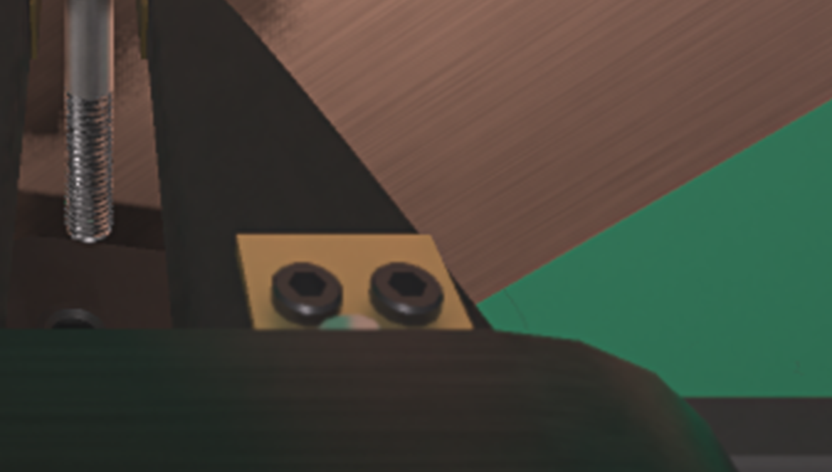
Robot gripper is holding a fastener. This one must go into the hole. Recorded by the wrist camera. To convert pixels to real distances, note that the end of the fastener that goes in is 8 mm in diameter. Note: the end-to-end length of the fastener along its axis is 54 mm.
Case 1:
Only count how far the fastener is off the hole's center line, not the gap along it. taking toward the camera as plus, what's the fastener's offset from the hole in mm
-9.3 mm

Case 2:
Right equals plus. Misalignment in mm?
-1.7 mm

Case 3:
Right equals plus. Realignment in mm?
1.7 mm

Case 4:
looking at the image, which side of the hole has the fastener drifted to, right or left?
left

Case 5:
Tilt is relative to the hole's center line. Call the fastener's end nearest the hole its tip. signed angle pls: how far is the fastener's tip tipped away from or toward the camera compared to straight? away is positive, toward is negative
+2°

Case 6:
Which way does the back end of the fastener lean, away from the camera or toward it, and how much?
Toward the camera, 2 degrees.

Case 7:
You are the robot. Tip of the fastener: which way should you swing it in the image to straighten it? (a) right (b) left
b

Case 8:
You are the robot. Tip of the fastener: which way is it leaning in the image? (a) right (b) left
a
